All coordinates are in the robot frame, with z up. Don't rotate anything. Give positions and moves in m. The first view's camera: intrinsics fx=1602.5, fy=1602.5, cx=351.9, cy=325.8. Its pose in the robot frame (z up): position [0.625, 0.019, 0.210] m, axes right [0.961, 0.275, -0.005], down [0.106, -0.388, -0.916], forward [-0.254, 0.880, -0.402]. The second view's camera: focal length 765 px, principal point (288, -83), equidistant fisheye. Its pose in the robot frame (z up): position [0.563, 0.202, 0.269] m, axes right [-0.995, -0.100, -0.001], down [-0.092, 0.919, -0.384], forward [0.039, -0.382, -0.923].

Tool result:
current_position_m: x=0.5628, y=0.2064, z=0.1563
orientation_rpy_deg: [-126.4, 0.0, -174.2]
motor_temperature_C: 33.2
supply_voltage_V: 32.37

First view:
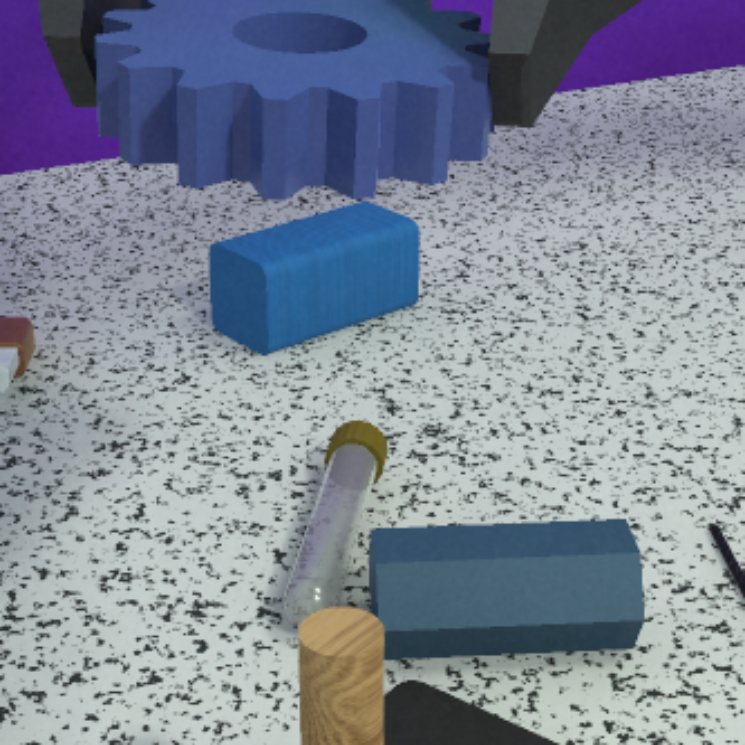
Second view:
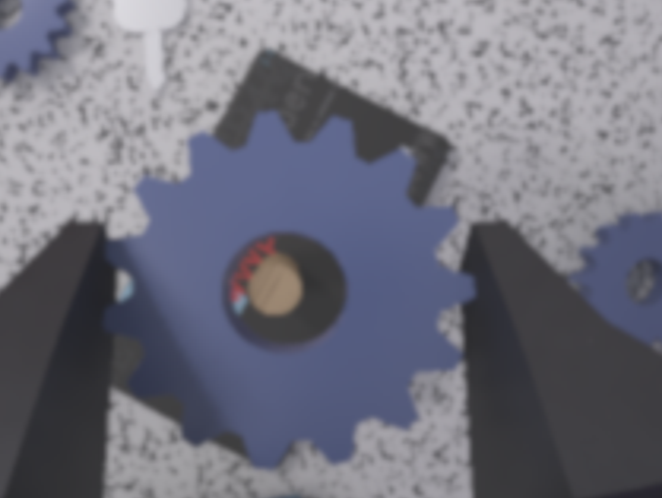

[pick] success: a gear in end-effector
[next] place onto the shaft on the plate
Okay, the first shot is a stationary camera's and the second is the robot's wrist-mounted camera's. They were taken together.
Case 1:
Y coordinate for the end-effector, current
0.2064 m

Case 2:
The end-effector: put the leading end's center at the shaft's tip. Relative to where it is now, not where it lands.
x=0.0029, y=0.0080, z=-0.0841
